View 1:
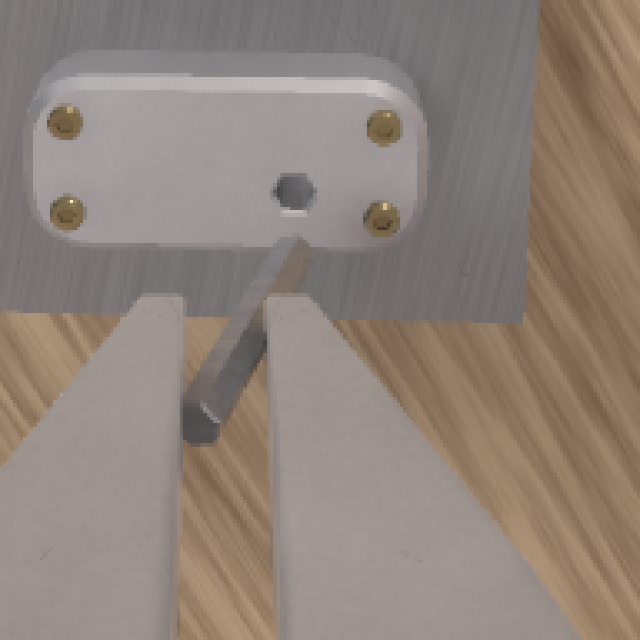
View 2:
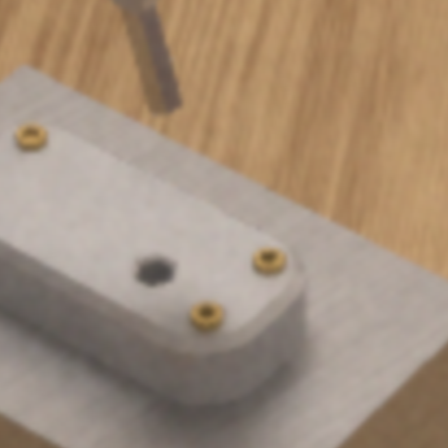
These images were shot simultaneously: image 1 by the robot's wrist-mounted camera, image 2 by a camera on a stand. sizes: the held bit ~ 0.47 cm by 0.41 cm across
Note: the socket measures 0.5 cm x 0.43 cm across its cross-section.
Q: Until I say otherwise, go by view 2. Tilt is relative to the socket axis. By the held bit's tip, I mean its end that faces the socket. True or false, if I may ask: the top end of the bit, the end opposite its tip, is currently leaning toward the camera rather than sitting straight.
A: False
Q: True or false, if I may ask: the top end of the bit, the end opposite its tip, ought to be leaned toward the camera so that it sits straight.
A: True
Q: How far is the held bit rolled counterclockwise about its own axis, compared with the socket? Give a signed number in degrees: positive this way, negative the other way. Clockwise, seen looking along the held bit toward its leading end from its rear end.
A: 16
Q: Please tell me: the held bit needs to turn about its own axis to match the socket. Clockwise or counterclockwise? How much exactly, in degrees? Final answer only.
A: 16 deg clockwise
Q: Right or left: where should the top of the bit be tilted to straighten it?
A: right
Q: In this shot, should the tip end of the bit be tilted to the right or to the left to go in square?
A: It should be tilted to the left.
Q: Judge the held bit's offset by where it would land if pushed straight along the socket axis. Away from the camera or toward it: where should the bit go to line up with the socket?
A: Toward it
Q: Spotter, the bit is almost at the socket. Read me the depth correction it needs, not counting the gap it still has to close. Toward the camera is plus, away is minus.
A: +3.1 mm
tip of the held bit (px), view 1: [294, 252]
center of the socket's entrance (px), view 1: [294, 194]
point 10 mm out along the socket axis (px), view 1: [294, 231]
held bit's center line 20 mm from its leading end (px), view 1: [242, 343]
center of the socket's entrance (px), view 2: [154, 270]
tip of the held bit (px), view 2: [166, 106]
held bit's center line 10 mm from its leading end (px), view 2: [146, 35]
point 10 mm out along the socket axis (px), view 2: [150, 210]
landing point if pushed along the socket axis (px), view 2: [175, 251]
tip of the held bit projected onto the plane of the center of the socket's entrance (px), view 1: [293, 163]
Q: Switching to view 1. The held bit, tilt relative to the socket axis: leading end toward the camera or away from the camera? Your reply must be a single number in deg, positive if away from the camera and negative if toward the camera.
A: 1
